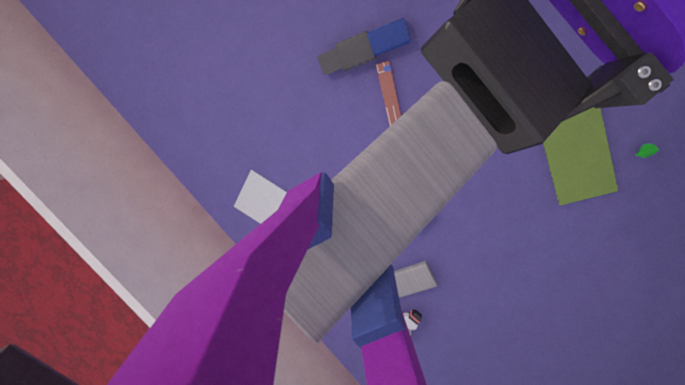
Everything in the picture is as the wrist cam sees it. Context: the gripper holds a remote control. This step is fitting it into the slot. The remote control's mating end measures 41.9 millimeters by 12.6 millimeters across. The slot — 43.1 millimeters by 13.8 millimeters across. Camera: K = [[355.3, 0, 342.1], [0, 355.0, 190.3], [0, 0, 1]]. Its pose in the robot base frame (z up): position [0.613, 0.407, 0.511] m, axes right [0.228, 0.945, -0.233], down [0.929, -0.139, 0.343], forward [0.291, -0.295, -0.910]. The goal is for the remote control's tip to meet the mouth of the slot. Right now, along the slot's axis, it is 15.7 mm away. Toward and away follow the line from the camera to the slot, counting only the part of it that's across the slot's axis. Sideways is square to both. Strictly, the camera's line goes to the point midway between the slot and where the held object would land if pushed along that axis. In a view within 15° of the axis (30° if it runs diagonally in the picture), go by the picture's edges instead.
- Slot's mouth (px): (483, 99)
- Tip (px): (466, 117)
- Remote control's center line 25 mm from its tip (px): (433, 150)
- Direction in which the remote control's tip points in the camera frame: [0.70, -0.65, 0.29]
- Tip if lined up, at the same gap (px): (463, 118)
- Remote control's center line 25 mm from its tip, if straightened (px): (432, 150)
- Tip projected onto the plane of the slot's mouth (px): (486, 97)
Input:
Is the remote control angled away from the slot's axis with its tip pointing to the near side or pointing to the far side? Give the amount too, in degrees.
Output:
1° to the far side
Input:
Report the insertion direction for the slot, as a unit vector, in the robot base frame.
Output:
[-0.37, 0.67, -0.64]
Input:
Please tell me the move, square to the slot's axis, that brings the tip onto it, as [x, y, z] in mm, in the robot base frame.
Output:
[0.8, -1.2, -1.7]
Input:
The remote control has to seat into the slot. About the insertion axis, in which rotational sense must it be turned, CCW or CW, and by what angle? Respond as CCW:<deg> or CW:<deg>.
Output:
CCW:2
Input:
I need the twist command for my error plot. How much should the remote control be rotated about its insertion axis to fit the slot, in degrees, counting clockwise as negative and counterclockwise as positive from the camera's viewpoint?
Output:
2°
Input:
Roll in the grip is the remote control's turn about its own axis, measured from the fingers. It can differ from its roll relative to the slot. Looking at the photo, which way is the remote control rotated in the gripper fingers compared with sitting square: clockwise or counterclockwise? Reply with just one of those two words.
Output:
counterclockwise
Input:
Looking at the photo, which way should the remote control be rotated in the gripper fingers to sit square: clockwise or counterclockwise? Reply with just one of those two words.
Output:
clockwise
